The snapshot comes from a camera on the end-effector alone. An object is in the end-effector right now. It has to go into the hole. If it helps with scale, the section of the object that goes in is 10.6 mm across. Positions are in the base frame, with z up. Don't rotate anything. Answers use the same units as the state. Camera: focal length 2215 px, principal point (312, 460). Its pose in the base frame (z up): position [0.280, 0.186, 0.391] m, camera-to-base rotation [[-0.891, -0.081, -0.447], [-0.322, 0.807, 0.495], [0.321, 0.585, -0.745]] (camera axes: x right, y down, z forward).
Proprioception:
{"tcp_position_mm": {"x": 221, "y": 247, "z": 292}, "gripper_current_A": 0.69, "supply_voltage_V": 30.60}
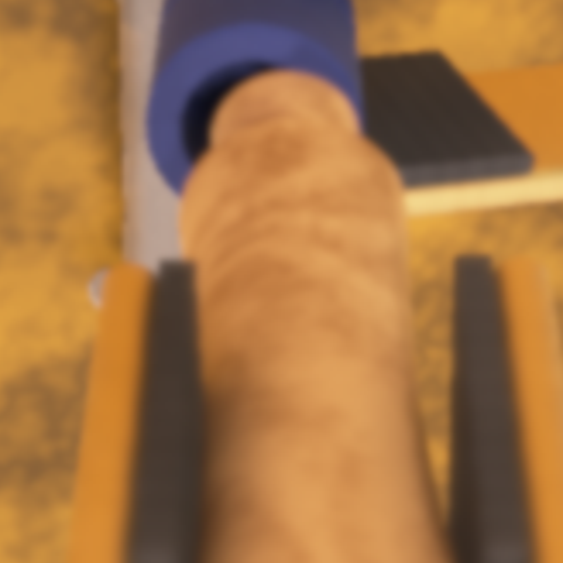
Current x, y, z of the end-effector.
{"x": 221, "y": 247, "z": 292}

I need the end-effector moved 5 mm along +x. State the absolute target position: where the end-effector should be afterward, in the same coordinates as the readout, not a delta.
{"x": 226, "y": 247, "z": 292}

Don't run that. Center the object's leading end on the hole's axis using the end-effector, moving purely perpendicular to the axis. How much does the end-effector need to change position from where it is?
{"x": 2, "y": 1, "z": -1}
